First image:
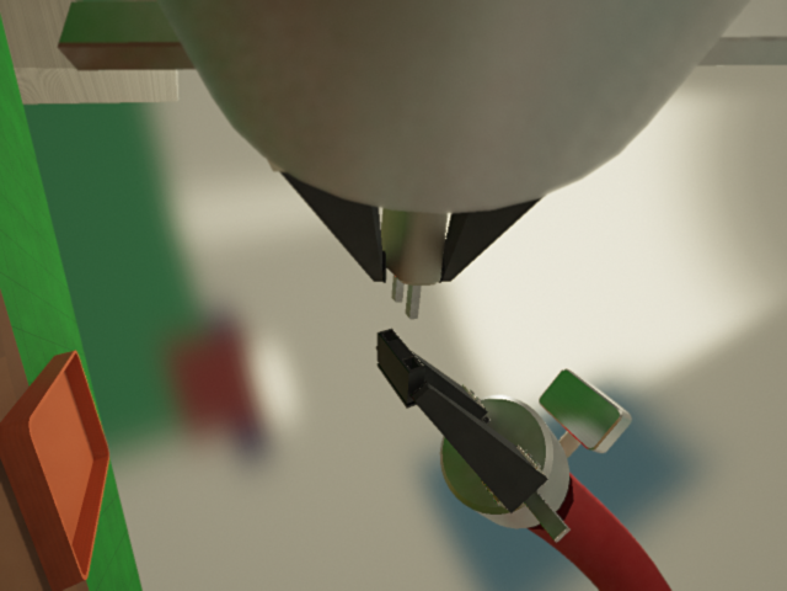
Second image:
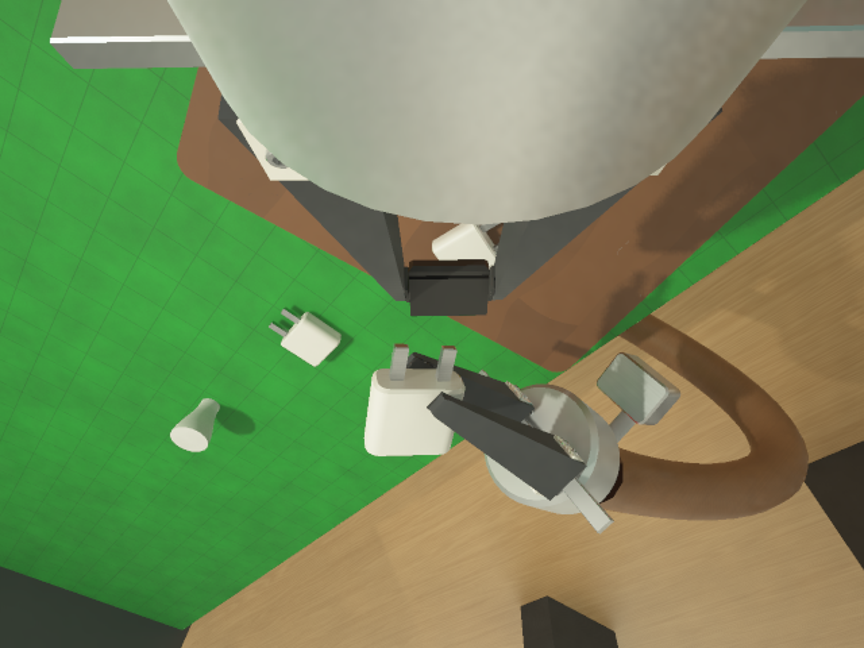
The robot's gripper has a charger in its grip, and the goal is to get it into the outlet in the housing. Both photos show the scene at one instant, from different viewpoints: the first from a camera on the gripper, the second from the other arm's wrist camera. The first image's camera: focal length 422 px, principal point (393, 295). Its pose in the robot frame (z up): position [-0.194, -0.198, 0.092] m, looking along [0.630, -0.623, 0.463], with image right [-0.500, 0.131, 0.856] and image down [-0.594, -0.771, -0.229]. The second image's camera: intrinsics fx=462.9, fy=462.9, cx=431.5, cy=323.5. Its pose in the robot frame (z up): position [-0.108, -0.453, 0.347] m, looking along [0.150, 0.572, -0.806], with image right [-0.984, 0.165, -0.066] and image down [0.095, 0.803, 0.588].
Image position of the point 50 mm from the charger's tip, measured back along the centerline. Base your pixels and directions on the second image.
(409, 431)
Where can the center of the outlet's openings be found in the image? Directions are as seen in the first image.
(400, 348)
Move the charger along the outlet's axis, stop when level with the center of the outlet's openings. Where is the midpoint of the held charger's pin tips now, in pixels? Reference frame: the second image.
(425, 320)
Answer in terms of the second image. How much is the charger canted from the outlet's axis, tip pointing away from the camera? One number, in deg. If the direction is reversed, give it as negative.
9
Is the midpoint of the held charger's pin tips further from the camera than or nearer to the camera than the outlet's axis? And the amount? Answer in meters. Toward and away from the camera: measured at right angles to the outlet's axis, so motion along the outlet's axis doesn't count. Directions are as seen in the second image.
nearer, 0.0067 m
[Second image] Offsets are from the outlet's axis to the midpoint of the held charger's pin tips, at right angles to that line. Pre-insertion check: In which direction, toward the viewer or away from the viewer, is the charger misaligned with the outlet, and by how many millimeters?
Toward the viewer, 6.7 mm
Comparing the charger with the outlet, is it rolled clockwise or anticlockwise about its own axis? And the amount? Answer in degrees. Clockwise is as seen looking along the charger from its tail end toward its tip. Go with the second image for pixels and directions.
clockwise, 11 degrees
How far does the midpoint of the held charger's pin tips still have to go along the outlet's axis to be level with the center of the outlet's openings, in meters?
0.0147 m
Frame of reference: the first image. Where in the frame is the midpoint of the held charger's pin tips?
(403, 308)
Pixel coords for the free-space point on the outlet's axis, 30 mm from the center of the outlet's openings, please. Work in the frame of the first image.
(402, 294)
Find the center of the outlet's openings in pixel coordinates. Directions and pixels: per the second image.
(448, 310)
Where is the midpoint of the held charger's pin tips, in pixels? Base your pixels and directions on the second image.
(425, 346)
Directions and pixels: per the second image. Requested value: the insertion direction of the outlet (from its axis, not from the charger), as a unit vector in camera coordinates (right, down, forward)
[-0.01, -0.79, -0.61]
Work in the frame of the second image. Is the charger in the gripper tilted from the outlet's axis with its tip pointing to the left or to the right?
right
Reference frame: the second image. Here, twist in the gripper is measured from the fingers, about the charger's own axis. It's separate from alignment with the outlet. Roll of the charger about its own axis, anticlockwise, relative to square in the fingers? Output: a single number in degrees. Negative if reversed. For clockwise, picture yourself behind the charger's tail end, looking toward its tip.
18
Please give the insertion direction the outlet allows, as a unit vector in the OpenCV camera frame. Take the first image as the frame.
[-0.03, 0.85, 0.53]
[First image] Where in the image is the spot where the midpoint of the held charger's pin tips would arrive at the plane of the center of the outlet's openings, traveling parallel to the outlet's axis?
(402, 333)
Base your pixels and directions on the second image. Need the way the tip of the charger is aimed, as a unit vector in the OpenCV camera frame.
[0.17, -0.87, -0.47]
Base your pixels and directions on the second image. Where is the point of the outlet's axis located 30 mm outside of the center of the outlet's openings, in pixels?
(447, 361)
